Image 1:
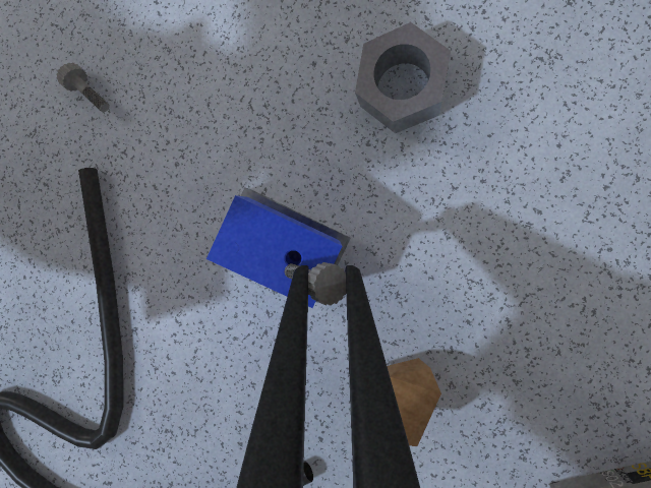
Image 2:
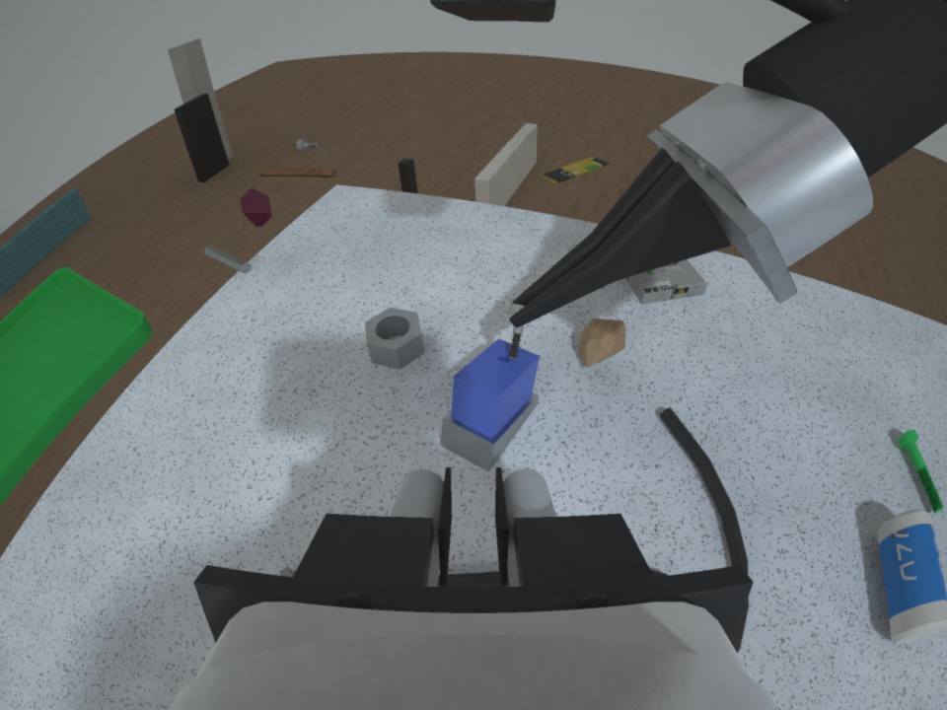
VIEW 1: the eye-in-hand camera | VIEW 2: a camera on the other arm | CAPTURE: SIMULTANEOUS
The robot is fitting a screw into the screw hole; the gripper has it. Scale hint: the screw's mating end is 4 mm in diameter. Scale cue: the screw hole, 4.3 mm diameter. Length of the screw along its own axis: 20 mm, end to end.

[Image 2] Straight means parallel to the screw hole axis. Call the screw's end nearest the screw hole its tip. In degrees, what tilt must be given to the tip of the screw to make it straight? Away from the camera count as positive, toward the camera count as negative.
+31°
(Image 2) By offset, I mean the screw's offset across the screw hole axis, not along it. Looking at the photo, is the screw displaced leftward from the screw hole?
No
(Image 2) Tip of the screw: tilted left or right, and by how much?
Left by 2°
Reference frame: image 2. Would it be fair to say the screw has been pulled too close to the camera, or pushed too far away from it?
pulled
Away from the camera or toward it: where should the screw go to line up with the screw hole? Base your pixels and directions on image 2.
Away from it
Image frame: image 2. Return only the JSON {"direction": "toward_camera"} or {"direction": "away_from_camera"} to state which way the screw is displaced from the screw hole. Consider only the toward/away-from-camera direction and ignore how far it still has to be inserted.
{"direction": "toward_camera"}
